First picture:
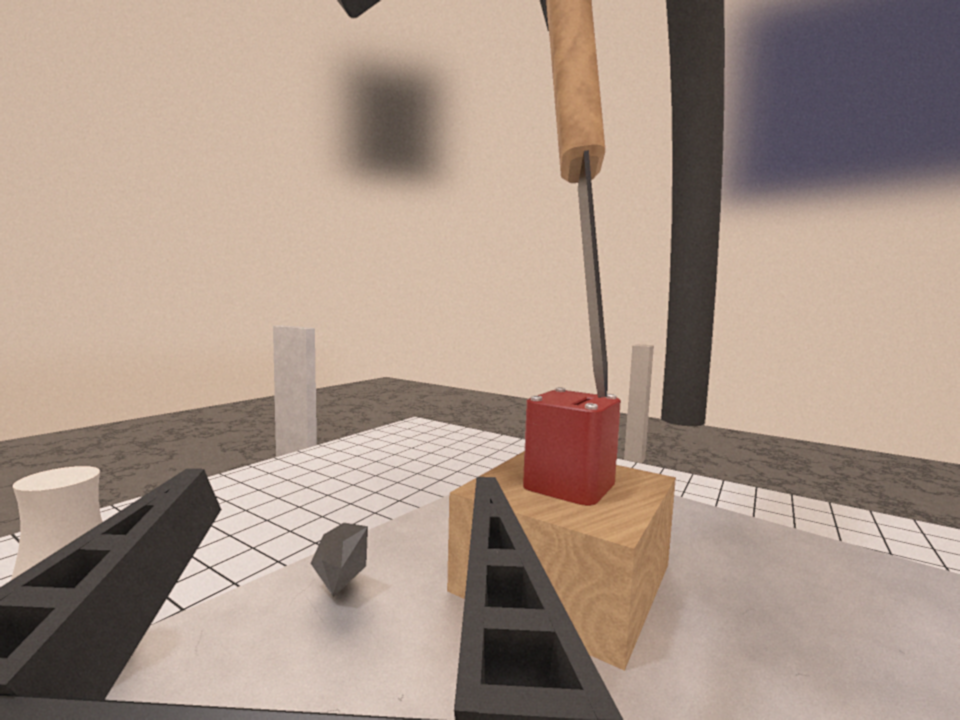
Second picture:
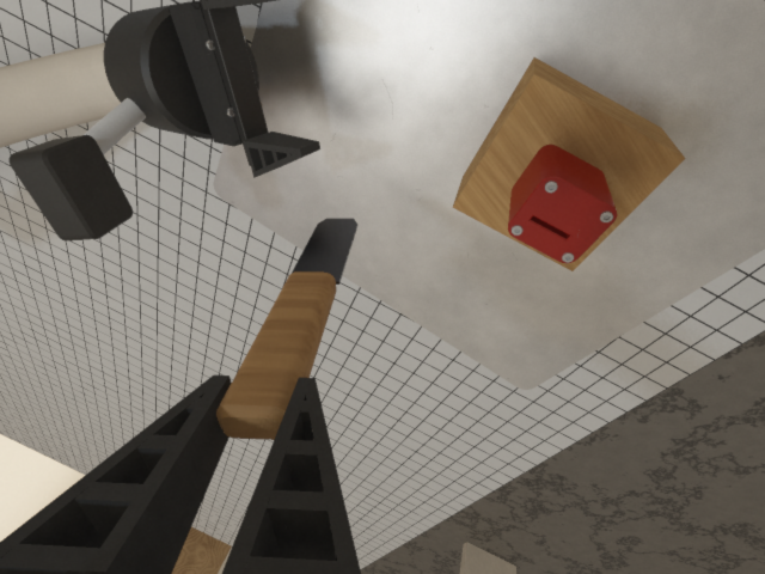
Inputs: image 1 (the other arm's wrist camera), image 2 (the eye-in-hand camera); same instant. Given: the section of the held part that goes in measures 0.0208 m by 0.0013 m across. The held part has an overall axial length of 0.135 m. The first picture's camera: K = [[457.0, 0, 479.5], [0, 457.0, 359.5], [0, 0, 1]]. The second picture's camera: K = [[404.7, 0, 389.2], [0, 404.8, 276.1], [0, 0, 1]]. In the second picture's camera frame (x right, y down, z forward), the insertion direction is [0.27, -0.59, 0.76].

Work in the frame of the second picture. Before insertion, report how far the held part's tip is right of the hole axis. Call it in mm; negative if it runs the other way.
-106.0

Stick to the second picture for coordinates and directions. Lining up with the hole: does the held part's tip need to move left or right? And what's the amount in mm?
106.0 mm right

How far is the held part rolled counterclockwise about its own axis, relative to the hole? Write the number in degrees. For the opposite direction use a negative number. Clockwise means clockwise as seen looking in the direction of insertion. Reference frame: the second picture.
25

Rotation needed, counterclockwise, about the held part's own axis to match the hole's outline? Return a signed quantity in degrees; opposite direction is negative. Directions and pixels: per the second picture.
-25

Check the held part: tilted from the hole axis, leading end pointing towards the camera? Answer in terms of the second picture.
No

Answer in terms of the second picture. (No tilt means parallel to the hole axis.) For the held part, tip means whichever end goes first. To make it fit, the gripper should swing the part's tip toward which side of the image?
Right

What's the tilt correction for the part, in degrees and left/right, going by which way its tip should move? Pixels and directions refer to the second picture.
11° right
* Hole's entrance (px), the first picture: x=582, y=400
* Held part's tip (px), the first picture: x=602, y=397
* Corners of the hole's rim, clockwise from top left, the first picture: x=571, y=404, x=587, y=397, x=592, y=397, x=577, y=404
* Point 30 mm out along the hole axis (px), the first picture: x=585, y=342
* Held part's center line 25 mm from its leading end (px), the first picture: x=594, y=307
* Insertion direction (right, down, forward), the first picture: [-0.03, 0.99, 0.12]
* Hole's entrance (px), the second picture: x=550, y=228
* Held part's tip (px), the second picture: x=340, y=218
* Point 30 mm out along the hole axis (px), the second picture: x=552, y=260
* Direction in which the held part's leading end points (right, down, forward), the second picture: [0.06, -0.51, 0.86]
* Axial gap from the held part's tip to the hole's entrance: 23.4 mm
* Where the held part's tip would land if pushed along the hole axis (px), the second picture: x=354, y=199
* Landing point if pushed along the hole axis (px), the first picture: x=597, y=479

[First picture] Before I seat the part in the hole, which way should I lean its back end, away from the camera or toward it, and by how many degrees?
Toward the camera, by 12 degrees.

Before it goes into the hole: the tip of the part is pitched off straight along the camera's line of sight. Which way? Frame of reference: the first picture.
Toward the lens

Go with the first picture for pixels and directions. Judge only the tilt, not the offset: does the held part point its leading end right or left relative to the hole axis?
Right

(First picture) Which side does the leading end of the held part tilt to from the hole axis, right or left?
Right
